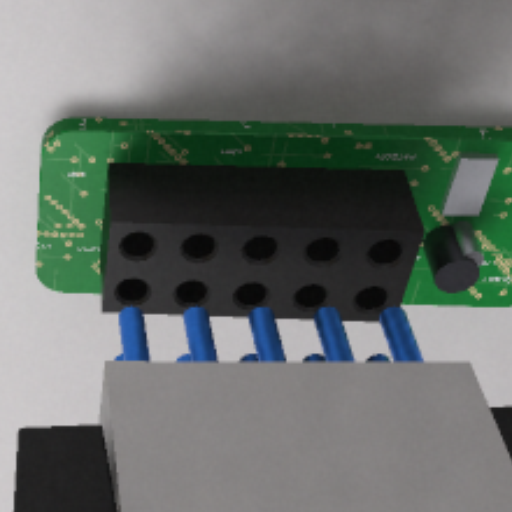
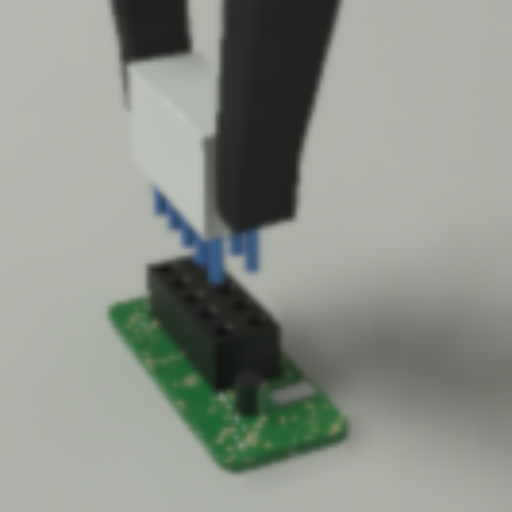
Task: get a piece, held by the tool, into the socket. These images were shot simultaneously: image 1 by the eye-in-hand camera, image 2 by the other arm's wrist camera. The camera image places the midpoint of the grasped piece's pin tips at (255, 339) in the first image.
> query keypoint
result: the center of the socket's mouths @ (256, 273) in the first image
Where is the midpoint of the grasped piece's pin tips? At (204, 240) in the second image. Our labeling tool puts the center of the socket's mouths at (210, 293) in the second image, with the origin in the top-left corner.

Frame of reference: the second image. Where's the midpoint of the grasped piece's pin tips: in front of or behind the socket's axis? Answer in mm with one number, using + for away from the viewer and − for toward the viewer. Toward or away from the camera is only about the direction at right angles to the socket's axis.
1.3
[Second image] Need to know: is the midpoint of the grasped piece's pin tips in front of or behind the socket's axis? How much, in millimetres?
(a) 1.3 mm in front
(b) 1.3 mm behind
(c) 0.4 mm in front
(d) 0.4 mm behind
b
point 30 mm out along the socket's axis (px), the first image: (285, 441)
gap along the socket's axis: 12.8 mm
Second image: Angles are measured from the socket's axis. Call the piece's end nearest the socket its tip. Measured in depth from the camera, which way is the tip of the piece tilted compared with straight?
Away from the camera
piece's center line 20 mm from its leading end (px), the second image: (202, 159)
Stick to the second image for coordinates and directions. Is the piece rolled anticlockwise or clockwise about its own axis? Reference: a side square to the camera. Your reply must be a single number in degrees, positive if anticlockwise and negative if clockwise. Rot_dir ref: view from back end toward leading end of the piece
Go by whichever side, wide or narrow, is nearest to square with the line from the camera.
22.7
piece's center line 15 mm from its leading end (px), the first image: (277, 427)
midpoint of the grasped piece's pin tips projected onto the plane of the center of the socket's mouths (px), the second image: (207, 291)
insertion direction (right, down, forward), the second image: [0.03, 0.87, 0.49]
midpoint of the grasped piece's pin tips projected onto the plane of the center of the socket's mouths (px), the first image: (245, 274)
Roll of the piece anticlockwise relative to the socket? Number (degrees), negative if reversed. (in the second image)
0.0
